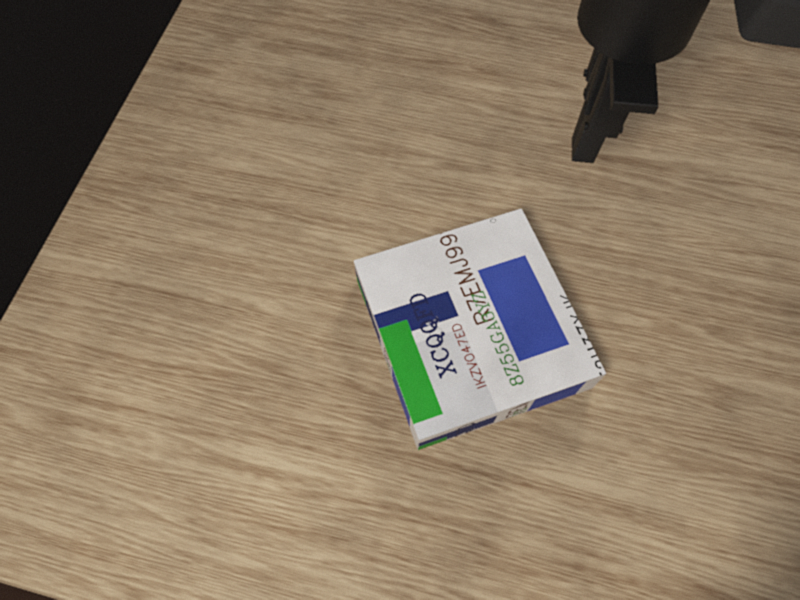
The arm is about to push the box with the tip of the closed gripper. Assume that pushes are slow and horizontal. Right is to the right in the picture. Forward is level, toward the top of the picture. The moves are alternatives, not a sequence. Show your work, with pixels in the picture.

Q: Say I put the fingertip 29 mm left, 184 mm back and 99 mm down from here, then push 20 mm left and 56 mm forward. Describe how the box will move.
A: Center of mass: (472, 323)
Path: (534, 471) to (498, 389)
The line of the push goes through the center of mass.
That leaves almost no lever to turn it.
Answer: It slides along with almost no turn.

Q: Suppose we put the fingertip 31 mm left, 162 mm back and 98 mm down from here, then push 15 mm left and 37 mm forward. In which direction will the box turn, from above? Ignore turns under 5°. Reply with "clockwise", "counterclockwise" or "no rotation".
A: Center of mass: (472, 323)
Path: (528, 436) to (502, 384)
Looking along the push, its line passes 1 mm right of the center of mass.
That leaves almost no lever to turn it.
Answer: no rotation

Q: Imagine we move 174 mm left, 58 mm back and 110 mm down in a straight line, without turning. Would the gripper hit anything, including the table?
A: Path of the gripper's tip: (582, 149) to (325, 305)
Height above the table: 110 mm to 0 mm
After 149 mm, a finger hits the box at (404, 263).
Answer: Yes

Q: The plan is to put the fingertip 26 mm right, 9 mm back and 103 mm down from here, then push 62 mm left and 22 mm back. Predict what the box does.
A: Center of mass: (472, 323)
Path: (583, 243) to (506, 267)
Looking along the push, its line passes 38 mm right of the center of mass.
Pushing on the right turns it counterclockwise.
Answer: It slides, and turns counterclockwise by about 10° (seen from above).

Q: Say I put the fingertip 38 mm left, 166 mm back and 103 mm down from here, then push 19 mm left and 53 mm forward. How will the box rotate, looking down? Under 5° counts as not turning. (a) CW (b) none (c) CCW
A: Center of mass: (472, 323)
Path: (518, 445) to (486, 370)
Looking along the push, its line passes 2 mm left of the center of mass.
That leaves almost no lever to turn it.
Answer: b
